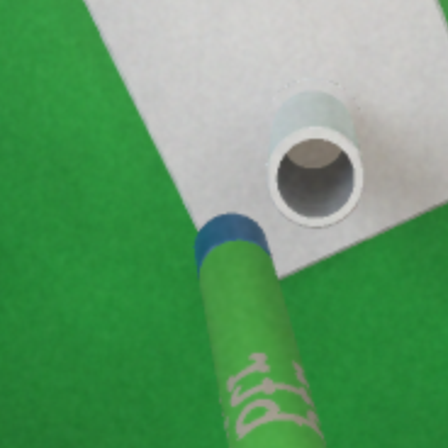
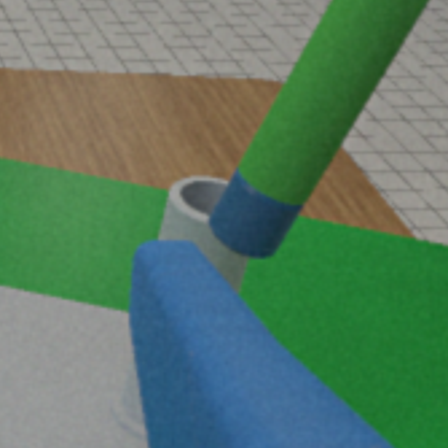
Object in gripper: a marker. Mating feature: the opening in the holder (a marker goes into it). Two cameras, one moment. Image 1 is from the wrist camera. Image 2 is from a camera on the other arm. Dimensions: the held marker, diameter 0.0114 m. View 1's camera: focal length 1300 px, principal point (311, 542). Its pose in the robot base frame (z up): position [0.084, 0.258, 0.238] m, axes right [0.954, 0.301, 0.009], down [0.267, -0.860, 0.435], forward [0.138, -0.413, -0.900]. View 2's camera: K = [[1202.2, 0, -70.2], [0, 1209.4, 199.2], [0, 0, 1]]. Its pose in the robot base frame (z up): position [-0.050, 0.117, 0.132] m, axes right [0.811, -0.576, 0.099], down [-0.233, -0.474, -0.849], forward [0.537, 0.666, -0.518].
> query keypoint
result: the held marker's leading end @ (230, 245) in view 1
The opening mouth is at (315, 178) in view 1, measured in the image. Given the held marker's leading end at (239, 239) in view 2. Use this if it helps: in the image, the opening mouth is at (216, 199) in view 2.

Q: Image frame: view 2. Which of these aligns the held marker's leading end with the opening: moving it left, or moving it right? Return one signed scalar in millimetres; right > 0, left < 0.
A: -5.2
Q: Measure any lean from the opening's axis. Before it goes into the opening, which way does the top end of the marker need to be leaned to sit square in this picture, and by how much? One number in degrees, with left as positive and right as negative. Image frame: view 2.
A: 13.2°
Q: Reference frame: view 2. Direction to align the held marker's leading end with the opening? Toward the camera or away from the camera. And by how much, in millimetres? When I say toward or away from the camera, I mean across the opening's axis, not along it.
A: 15.6 mm away
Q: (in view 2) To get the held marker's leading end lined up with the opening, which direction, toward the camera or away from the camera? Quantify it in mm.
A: 15.6 mm away
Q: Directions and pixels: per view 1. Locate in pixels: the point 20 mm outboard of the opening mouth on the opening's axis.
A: (317, 204)
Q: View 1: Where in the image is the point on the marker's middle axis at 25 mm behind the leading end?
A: (247, 319)
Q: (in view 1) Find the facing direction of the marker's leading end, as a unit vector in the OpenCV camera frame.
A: [-0.15, -0.60, 0.79]
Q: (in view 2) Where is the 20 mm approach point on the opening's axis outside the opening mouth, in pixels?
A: (243, 91)
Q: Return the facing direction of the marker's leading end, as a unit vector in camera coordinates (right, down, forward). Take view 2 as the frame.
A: [-0.33, 0.80, 0.50]
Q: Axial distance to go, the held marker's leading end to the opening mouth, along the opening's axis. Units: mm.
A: 2.7 mm
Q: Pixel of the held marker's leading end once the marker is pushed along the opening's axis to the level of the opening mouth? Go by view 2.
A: (235, 254)
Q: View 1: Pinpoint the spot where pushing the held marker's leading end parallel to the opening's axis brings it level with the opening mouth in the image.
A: (231, 241)
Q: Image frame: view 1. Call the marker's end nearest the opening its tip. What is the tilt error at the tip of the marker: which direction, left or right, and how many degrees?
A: Left, 7.9°
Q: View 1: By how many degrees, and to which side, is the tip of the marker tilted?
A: 7.9° to the left
